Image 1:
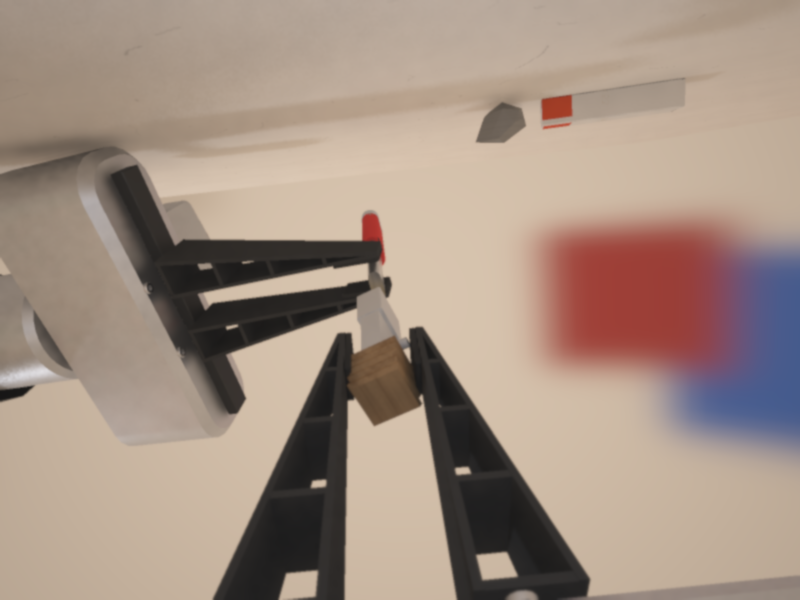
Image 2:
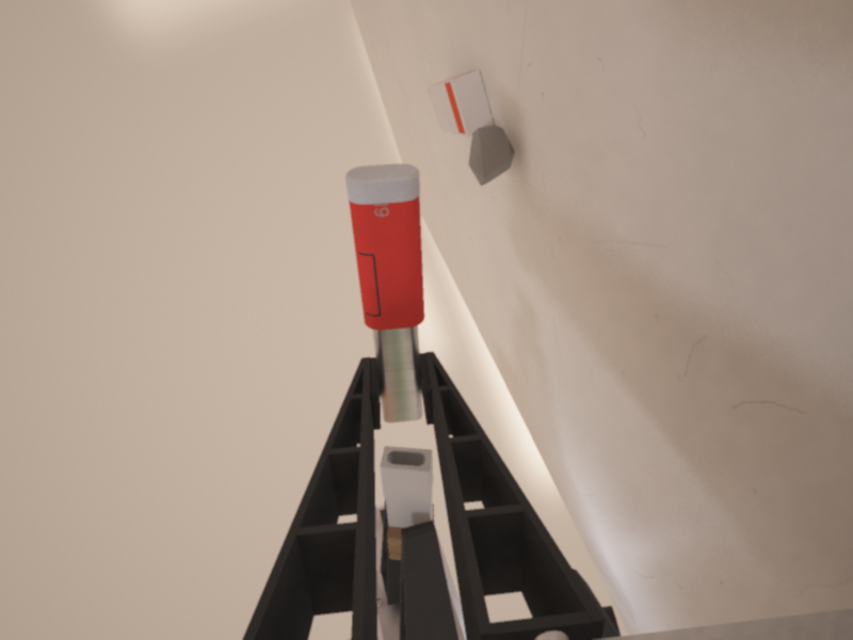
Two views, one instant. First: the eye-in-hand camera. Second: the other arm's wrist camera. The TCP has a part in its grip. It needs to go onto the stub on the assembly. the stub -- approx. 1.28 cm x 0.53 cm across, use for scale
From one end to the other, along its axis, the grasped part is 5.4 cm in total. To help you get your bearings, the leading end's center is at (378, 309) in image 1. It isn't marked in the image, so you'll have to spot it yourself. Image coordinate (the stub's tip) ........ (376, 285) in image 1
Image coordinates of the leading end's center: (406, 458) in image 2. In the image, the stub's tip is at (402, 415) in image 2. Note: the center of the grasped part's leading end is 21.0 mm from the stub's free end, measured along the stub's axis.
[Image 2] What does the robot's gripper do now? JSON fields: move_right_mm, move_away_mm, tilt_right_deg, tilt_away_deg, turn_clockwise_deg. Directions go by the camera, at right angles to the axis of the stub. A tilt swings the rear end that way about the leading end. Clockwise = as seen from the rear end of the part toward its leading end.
{"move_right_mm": 0.0, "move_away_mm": 0.1, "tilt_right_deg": 0, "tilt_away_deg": 0, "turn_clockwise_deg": 12}
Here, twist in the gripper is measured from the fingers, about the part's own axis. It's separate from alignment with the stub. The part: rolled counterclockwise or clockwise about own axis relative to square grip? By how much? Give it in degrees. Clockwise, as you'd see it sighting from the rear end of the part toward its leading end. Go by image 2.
23 degrees counterclockwise
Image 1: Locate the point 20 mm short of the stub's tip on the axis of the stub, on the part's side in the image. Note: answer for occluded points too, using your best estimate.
(378, 308)
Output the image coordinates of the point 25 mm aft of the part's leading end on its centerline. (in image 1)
(381, 344)
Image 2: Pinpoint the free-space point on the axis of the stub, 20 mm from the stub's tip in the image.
(406, 455)
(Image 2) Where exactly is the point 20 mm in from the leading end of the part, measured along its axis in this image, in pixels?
(409, 493)
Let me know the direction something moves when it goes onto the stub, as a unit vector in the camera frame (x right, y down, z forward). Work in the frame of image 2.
[-0.03, -0.80, -0.60]
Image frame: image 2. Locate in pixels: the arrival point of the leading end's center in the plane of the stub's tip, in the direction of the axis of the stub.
(402, 415)
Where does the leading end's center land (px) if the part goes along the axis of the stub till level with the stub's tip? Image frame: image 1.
(376, 286)
